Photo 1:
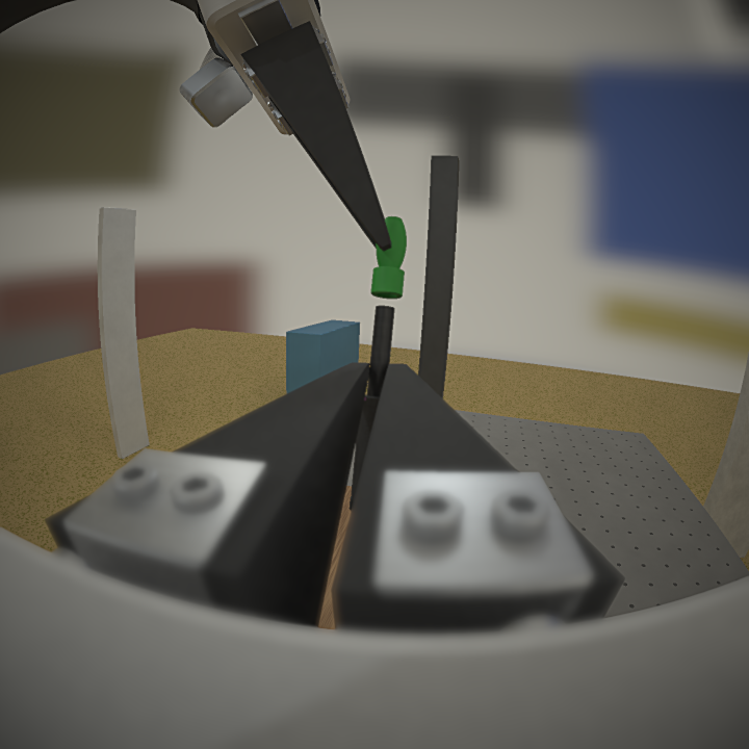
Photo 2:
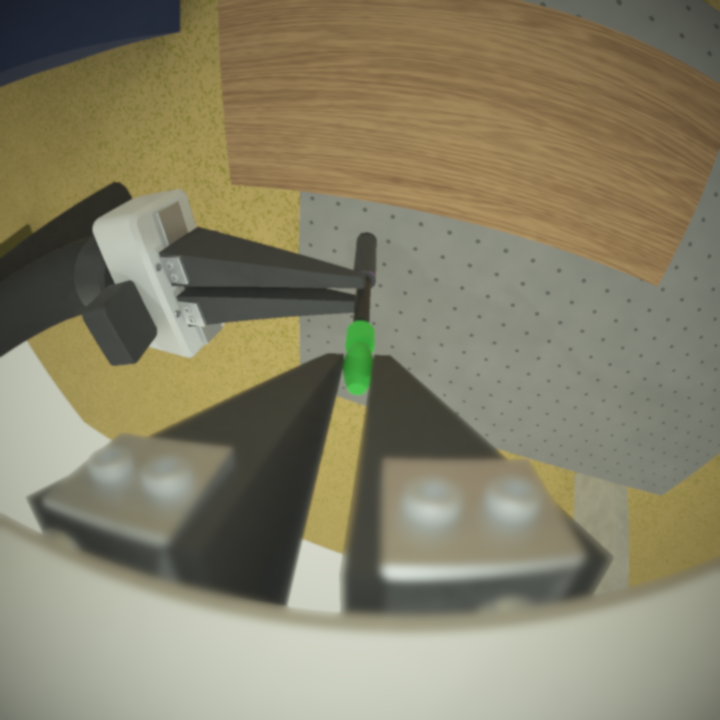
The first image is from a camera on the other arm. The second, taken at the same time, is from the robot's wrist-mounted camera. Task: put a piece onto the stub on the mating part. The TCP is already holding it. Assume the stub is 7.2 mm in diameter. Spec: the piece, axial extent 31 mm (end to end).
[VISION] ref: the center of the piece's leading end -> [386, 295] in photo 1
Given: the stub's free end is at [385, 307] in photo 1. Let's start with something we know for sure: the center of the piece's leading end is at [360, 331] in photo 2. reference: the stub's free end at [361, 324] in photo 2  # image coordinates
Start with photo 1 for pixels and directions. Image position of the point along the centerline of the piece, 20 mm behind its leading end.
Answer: [391, 245]

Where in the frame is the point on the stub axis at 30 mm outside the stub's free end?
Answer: [392, 232]

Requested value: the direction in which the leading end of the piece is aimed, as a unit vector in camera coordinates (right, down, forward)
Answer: [-0.10, 1.00, -0.02]

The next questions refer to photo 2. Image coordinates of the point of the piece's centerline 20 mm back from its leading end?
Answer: [358, 366]

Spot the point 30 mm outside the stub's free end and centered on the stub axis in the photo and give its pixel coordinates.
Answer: [357, 377]

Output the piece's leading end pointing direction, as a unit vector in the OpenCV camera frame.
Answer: [0.05, -0.72, 0.70]

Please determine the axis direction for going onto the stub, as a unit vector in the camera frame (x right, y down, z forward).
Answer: [0.05, -0.72, 0.70]

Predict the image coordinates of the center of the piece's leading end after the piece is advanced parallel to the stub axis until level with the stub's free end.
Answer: [361, 324]

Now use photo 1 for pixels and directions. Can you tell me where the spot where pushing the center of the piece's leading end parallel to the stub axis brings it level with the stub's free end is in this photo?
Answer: [385, 307]

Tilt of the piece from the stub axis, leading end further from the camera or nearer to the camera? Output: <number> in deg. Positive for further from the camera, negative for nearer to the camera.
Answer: 0

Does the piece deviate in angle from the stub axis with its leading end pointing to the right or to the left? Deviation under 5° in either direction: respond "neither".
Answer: neither
